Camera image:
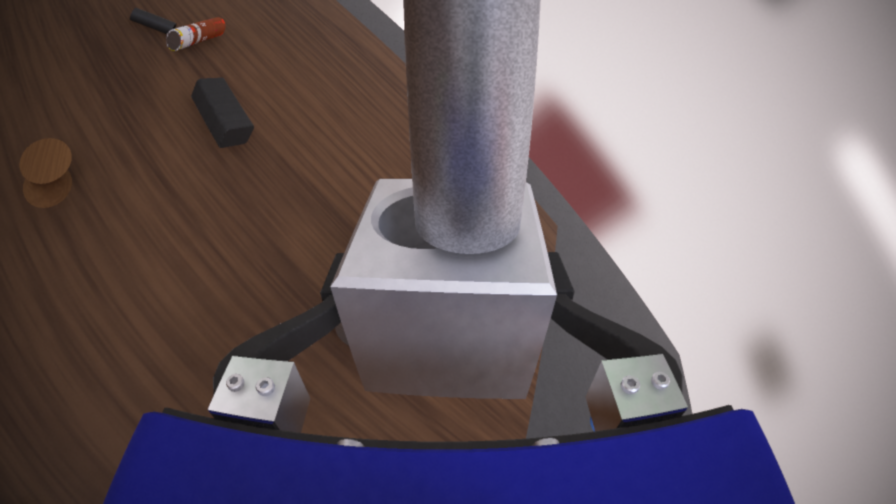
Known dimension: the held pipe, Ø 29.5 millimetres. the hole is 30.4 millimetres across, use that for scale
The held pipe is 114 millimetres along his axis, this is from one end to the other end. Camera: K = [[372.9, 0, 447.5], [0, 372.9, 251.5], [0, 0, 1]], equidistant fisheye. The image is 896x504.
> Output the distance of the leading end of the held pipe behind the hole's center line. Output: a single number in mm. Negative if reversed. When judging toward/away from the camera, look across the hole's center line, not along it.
-6.4
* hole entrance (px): (428, 213)
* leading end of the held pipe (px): (467, 220)
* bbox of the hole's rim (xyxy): [377, 188, 479, 244]
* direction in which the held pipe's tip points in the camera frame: [0.01, 0.78, 0.63]
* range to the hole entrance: 11.1 cm
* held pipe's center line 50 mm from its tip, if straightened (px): (471, 35)
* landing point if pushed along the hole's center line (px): (467, 225)
